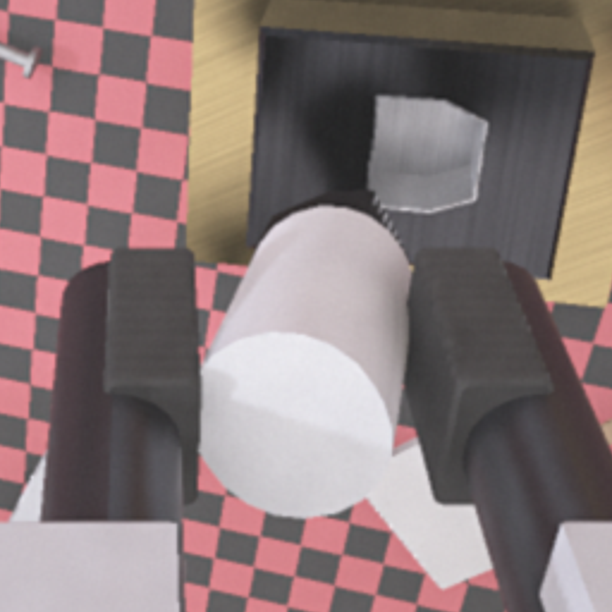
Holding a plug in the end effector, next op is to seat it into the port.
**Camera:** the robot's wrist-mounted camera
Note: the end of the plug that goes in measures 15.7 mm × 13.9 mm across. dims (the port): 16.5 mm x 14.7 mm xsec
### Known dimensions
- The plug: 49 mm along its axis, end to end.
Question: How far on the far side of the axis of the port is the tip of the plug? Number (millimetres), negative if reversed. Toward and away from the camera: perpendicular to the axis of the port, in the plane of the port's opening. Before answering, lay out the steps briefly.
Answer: Leading end at (344, 245), port at (425, 156)
Gap along the axis ≈ 16.2 mm
Pushed straight in, it lands at (351, 196)
Its miss has a component of 43.6 px away from the camera
Scale that way ≈ 6.4 px/mm
Offset = 43.6 / 6.4 = 6.8 mm
=> 6.8
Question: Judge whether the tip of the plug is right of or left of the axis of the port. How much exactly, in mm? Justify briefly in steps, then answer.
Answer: Leading end at (344, 245), port at (425, 156)
Gap along the axis ≈ 16.2 mm
Pushed straight in, it lands at (351, 196)
Its miss has a component of 71.7 px left
Scale that way ≈ 7.08 px/mm
Offset = 71.7 / 7.08 = 10.1 mm
=> left, 10.1 mm
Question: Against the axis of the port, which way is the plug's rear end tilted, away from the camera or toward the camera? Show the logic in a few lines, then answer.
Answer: If it were straight, the plug would be seen about 26° from end-on
It's seen about 22° from end-on
Its rear end leans 26 - 22 = 4° toward the camera, so its leading end points away from the camera
=> toward
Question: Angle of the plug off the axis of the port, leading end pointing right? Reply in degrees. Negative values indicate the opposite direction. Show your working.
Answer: Leading end at (344, 245)
30 mm back along its center line: (314, 343)
If it were straight, that would be at (329, 364)
The difference has a component of 15.8 px left
At about 9.1 px/mm, that's 15.8 / 9.1 = 1.7 mm
Its rear end leans asin(1.7 / 30) = 3° that way, so its leading end points right
=> 3
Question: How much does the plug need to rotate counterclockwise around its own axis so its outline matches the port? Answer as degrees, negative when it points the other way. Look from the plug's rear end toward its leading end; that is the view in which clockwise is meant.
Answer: -32
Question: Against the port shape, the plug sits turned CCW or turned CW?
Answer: CCW
